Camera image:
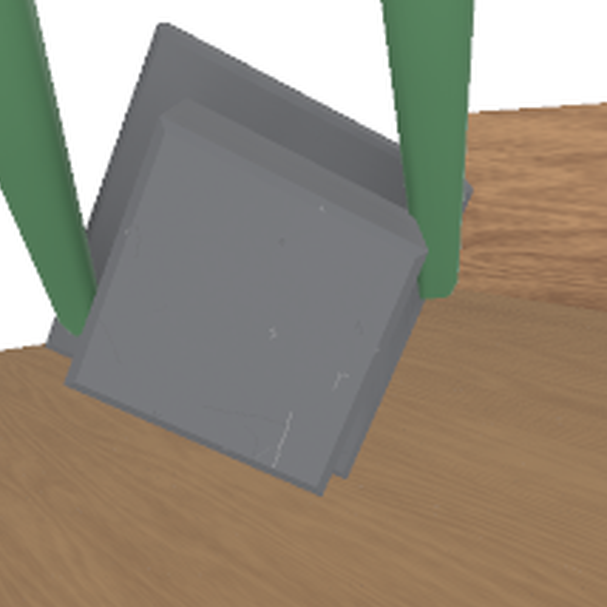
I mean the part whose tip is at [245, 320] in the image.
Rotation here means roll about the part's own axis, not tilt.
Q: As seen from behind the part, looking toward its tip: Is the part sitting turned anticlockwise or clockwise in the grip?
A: Anticlockwise
